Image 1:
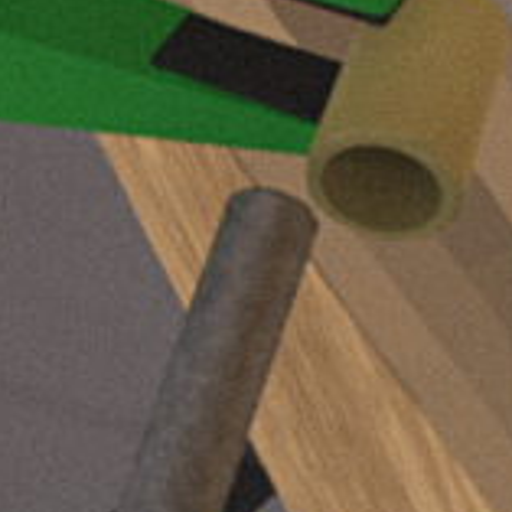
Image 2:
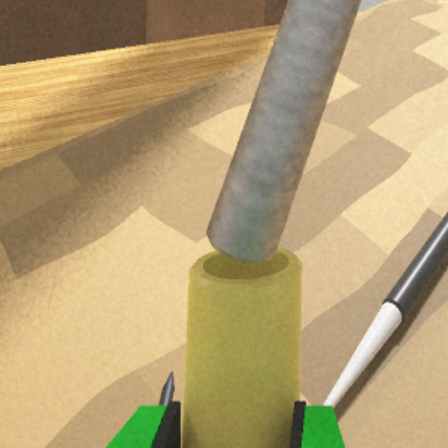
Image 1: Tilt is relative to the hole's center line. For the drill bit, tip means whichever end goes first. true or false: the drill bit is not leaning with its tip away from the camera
true
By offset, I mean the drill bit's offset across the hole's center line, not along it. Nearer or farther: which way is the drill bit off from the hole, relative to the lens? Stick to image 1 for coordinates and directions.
Farther
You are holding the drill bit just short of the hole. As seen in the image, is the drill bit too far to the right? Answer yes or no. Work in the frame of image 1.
No
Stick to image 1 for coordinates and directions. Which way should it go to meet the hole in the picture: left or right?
Right
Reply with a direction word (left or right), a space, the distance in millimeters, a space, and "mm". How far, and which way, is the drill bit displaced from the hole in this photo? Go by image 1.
left 7.3 mm
